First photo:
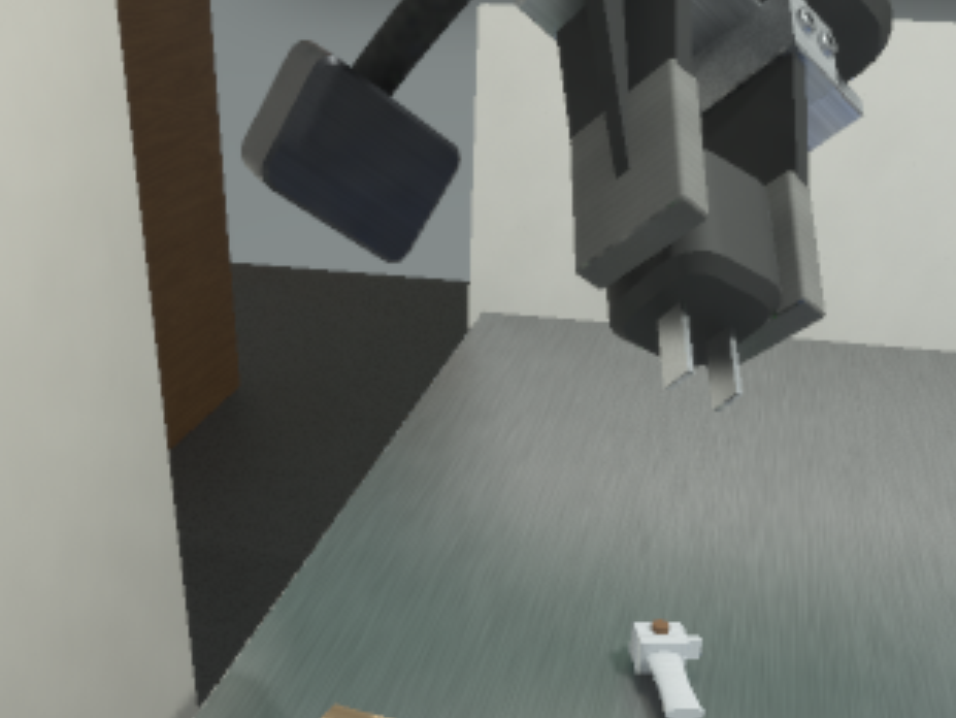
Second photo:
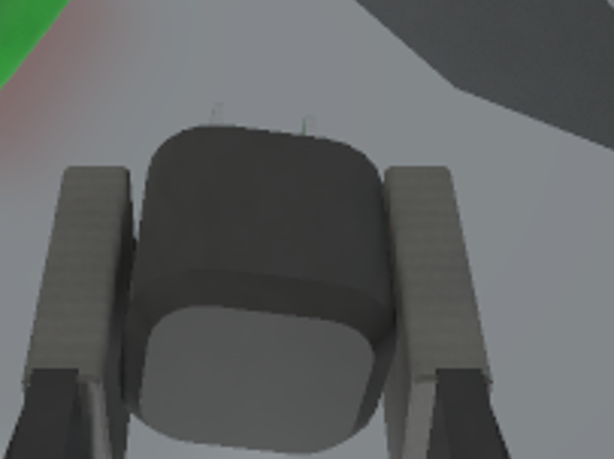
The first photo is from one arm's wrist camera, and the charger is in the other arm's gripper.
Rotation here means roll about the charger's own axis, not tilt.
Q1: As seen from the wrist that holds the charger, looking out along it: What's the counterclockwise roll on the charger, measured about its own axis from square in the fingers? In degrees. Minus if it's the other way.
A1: -9
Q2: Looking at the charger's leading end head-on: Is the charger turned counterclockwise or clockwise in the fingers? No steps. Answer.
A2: counterclockwise
